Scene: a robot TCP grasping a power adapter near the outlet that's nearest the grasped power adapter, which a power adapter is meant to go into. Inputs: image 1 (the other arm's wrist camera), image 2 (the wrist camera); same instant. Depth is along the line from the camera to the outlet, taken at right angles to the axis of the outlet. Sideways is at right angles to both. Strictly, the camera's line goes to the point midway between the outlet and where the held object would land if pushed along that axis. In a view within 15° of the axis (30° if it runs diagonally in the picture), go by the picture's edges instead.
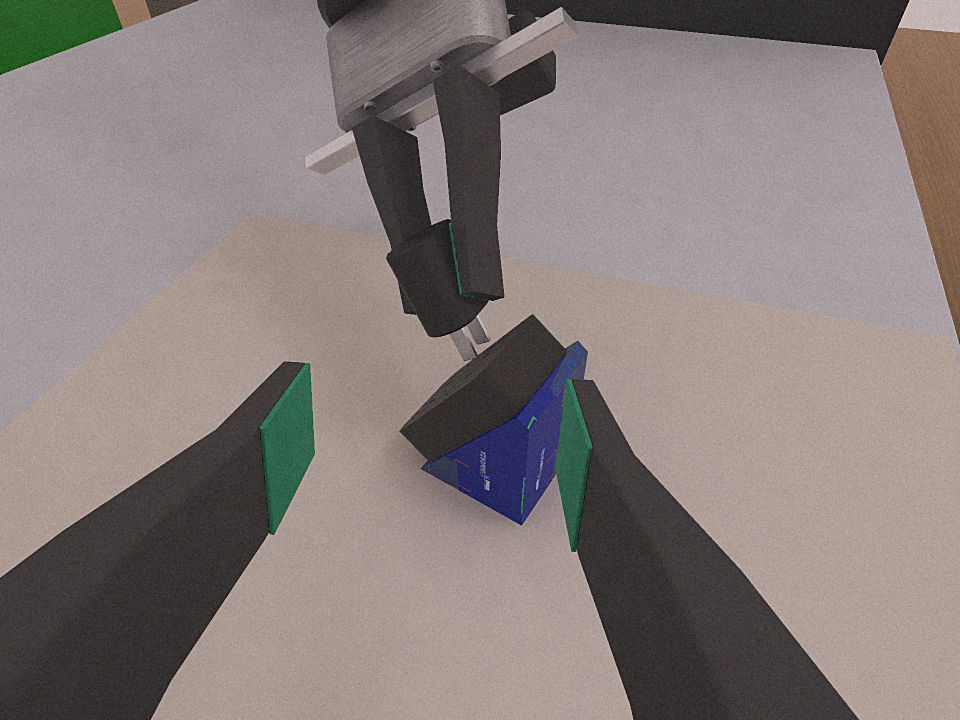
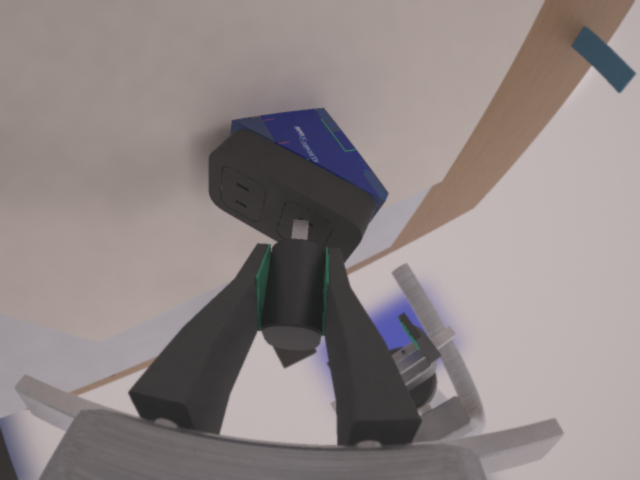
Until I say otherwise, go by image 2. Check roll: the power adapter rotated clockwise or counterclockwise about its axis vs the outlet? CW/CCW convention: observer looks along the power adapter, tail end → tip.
counterclockwise

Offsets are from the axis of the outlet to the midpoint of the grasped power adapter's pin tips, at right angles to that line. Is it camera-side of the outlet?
Yes.

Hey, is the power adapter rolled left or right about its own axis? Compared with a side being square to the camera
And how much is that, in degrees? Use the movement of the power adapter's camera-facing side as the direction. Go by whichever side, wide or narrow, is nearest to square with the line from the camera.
left, 3 deg
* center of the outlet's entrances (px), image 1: (477, 365)
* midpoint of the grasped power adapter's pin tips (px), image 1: (477, 350)
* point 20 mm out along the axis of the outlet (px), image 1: (441, 327)
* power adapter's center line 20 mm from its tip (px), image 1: (454, 306)
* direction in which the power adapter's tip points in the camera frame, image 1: [0.43, 0.83, 0.35]
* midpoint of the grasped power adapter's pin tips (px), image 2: (301, 229)
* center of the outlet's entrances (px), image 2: (302, 229)
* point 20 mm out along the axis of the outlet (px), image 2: (282, 262)
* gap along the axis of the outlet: 3.7 mm
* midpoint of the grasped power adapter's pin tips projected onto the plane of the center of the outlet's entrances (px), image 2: (304, 223)
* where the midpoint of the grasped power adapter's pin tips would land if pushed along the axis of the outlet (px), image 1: (484, 357)
